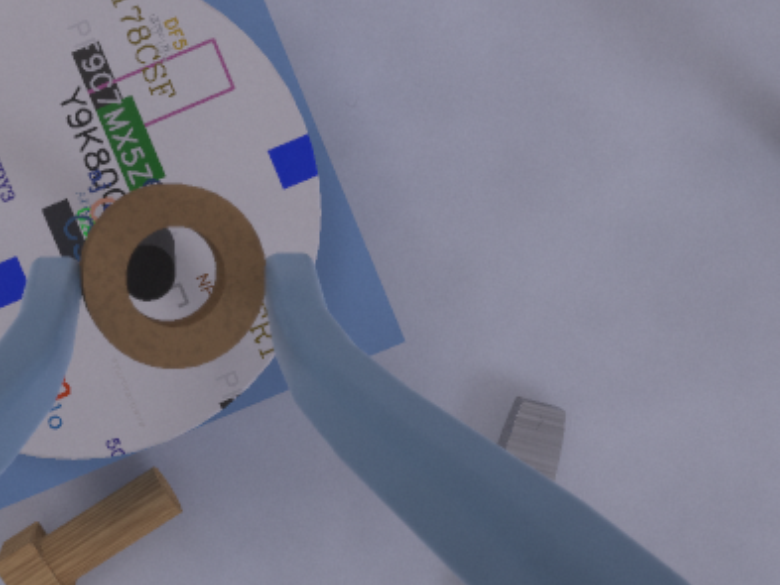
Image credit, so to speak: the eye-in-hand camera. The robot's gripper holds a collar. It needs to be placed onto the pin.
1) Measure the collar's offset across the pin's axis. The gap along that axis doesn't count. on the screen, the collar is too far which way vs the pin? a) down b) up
b

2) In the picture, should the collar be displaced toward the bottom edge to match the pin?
Yes

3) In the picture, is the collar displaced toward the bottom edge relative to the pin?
No

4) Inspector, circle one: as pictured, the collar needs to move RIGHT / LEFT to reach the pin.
Left

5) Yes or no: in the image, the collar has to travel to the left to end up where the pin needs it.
Yes

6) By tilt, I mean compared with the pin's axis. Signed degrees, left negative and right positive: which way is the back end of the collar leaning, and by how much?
+9°

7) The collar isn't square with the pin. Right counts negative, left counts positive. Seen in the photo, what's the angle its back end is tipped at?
-9°

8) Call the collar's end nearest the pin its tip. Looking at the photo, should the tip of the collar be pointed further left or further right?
It should be pointed further right.
